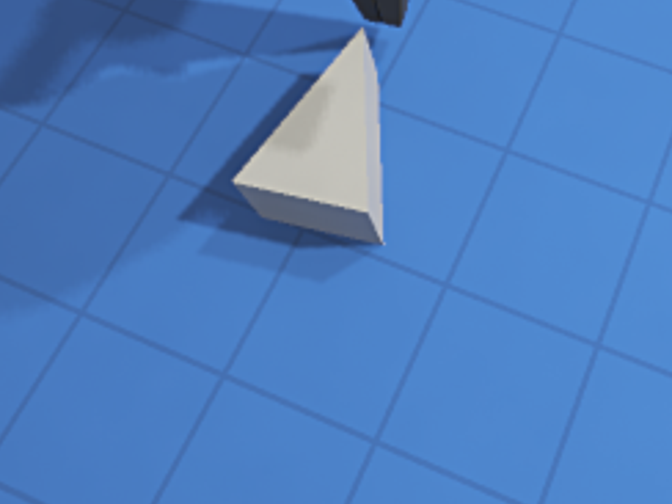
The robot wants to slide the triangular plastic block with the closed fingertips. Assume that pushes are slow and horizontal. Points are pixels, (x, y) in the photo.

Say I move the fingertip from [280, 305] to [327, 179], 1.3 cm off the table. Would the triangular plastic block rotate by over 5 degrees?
No.
